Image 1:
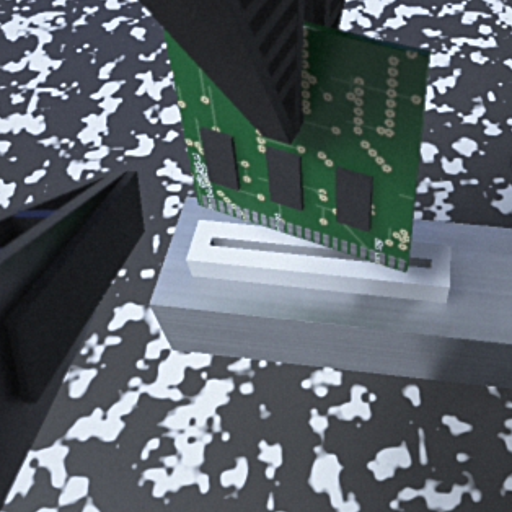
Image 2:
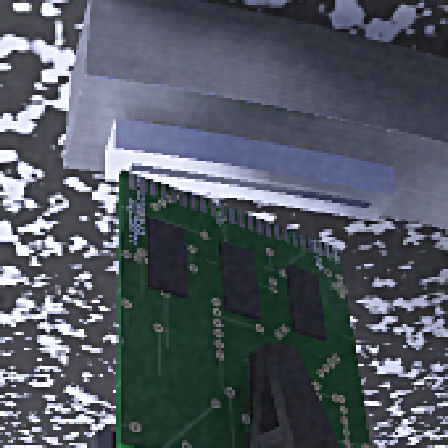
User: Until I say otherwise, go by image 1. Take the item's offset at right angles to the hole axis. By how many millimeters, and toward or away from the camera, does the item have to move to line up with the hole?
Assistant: 0.8 mm toward the camera.
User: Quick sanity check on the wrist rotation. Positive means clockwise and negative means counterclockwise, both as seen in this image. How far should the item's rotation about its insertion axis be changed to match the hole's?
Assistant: -15°
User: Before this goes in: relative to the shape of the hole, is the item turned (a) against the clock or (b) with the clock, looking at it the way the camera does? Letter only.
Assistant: b
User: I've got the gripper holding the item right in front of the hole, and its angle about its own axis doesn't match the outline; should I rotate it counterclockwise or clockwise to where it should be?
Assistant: Rotate it 15° counterclockwise.
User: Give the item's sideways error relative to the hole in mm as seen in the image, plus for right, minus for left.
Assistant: -4.0 mm
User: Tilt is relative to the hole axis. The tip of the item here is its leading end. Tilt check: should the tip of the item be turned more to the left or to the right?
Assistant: right
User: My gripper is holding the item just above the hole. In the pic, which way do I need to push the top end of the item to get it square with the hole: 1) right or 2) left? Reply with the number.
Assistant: 2
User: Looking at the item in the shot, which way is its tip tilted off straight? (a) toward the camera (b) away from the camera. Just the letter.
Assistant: a
